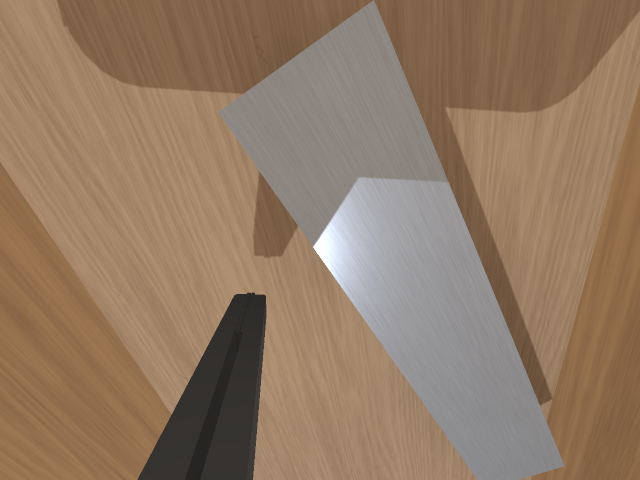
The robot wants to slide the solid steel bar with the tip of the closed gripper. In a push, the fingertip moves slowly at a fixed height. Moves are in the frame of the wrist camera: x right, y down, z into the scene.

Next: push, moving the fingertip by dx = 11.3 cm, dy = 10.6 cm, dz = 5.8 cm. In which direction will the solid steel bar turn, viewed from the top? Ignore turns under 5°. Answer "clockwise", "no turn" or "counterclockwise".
no turn

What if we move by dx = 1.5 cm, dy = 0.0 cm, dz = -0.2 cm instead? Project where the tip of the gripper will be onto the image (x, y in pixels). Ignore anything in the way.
(293, 302)

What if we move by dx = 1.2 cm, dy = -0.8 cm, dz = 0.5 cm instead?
(285, 279)

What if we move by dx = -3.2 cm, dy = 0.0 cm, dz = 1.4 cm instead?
(182, 294)

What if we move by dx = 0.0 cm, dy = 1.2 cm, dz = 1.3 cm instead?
(259, 325)

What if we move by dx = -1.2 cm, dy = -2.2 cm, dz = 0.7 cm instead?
(225, 241)
